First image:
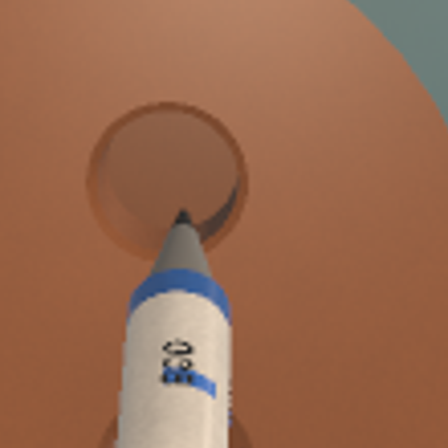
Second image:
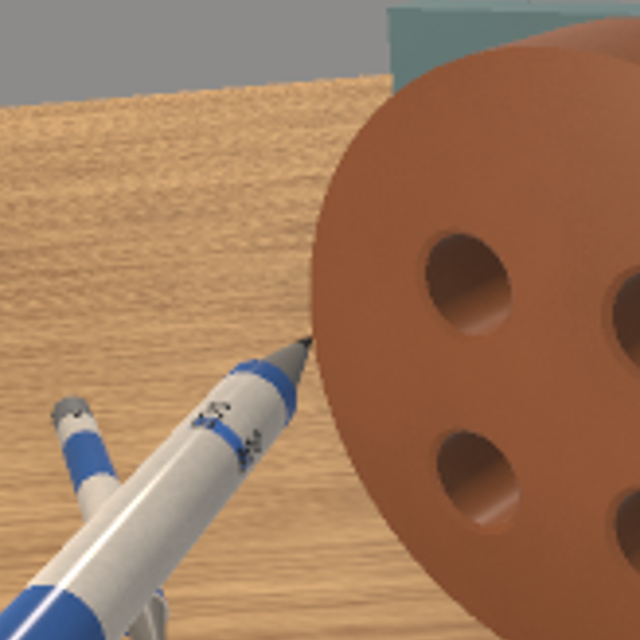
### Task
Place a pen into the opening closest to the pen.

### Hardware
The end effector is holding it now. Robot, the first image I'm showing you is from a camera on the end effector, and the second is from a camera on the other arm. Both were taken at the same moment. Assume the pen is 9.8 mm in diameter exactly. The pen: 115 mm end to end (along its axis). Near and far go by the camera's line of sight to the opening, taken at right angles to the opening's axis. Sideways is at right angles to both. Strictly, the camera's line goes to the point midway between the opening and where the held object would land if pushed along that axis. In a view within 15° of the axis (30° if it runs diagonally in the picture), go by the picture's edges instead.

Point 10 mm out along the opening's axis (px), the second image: [422, 306]
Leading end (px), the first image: [183, 213]
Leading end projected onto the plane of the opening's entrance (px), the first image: [191, 176]
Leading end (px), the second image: [309, 339]
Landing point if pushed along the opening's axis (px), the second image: [458, 268]
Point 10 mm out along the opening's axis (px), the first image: [164, 193]

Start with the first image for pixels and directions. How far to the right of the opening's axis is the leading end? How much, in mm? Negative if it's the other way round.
2.9

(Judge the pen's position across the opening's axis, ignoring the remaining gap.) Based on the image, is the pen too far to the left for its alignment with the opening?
No

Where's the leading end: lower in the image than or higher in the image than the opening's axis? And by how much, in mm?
Higher, 0.8 mm
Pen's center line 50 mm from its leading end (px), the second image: [148, 526]

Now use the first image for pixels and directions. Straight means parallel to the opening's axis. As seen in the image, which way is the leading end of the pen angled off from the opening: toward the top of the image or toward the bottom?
top

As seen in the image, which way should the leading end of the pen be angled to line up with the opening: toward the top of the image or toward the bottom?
bottom
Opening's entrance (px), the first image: [167, 182]
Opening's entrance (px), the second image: [462, 287]
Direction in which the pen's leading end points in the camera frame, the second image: [0.33, -0.33, 0.88]
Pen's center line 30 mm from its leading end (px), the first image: [175, 384]

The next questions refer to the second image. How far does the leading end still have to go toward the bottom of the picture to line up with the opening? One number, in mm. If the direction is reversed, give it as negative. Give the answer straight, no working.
2.9
